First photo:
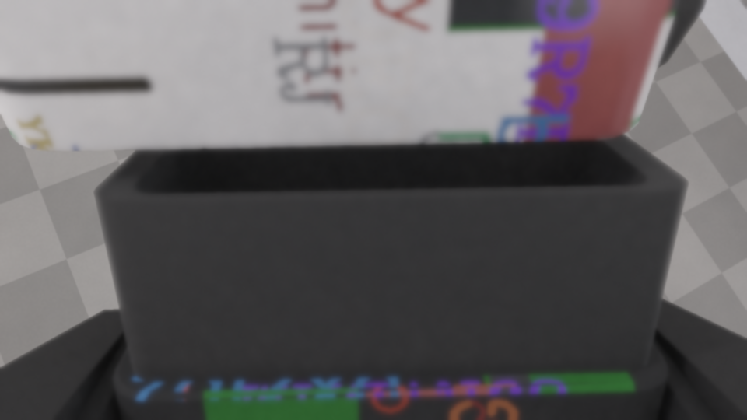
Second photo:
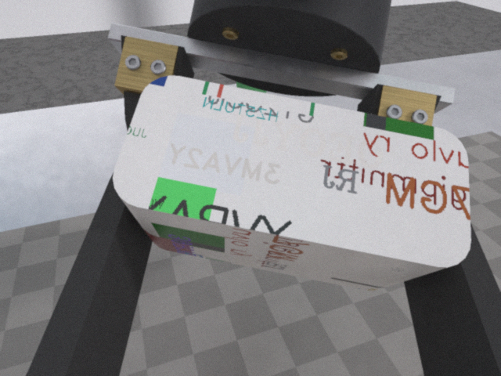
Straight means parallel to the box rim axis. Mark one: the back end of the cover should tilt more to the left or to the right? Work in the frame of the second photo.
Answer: left
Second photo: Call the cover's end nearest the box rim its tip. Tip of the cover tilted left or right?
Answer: Left
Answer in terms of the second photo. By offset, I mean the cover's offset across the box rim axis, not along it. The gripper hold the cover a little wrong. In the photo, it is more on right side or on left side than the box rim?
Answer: Right side
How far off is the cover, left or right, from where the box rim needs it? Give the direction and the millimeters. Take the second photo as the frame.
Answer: 4.9 mm right
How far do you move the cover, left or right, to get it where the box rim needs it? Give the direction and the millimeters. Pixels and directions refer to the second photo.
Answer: 4.9 mm left
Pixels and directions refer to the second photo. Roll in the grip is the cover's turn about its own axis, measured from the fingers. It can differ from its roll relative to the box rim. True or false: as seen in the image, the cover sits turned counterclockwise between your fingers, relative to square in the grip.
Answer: False
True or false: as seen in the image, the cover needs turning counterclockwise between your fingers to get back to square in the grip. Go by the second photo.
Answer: True
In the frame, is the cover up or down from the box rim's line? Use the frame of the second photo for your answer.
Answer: It's down from the line in the frame.
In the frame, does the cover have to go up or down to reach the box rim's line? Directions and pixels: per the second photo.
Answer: It has to go up in the frame.
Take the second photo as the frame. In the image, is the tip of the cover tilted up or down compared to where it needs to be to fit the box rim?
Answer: down
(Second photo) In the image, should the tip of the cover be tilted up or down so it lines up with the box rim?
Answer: up
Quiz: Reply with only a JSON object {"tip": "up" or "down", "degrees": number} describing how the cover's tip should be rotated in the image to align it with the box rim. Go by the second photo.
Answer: {"tip": "up", "degrees": 16}
